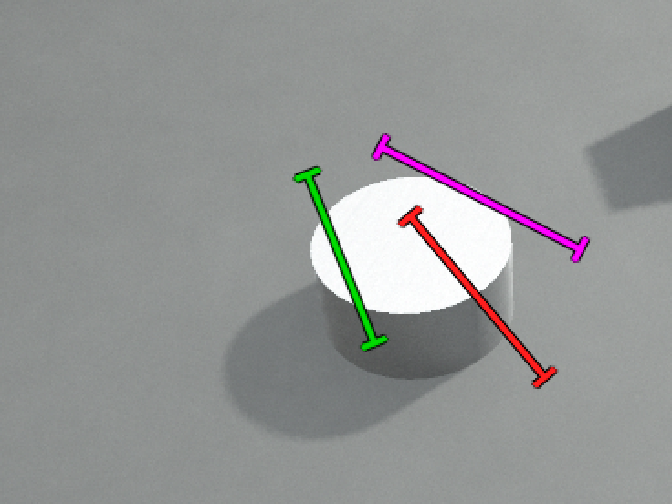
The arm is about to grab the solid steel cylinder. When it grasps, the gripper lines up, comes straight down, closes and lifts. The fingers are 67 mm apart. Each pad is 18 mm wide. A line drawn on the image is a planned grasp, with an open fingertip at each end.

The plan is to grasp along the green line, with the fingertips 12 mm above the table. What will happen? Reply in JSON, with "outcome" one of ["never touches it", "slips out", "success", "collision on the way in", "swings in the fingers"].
{"outcome": "collision on the way in"}
